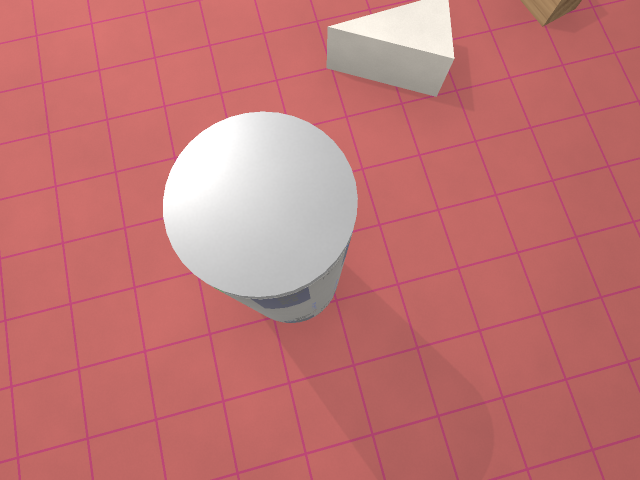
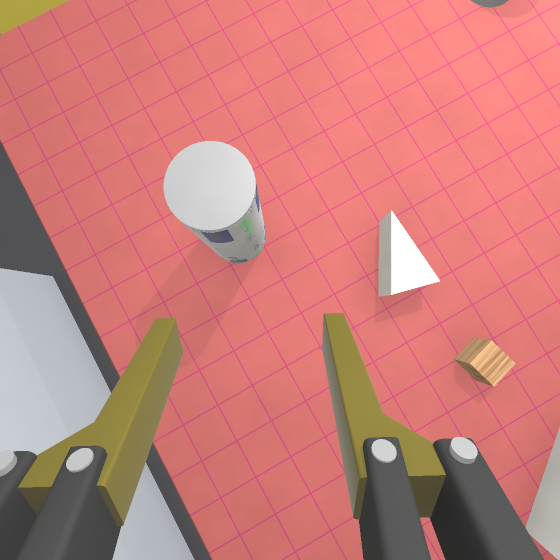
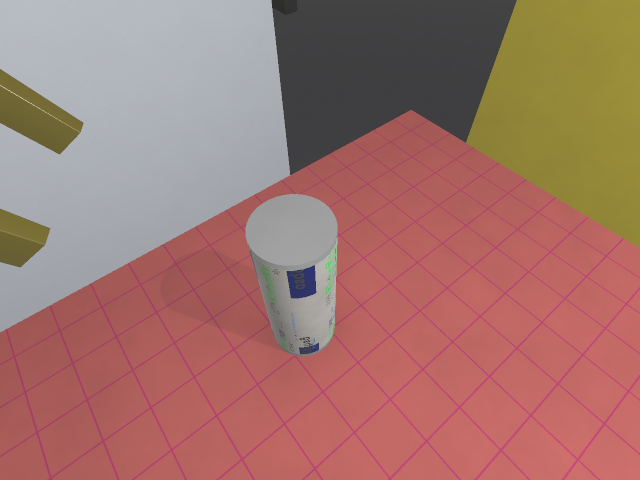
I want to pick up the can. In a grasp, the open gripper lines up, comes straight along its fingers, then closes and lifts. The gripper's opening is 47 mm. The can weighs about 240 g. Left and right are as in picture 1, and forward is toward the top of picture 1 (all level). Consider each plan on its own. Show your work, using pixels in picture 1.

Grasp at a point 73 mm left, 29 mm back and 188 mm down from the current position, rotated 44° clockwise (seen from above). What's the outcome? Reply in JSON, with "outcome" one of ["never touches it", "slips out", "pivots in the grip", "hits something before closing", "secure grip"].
Open fingertips: (273, 331) and (350, 280)
Their height above the table: 23 mm
Way in: clear.
The fingers overlap it by 17 mm from their tips.
They meet a corner or a slope.
That's too steep for friction to hold.
Answer: {"outcome": "slips out"}

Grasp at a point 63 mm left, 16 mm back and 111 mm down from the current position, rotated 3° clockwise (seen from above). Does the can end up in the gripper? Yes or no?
Open fingertips: (318, 313) and (354, 185)
Their height above the table: 100 mm
Way in: clear.
The fingers overlap it by 17 mm from their tips.
They meet a corner or a slope.
That's too steep for friction to hold.
Answer: No
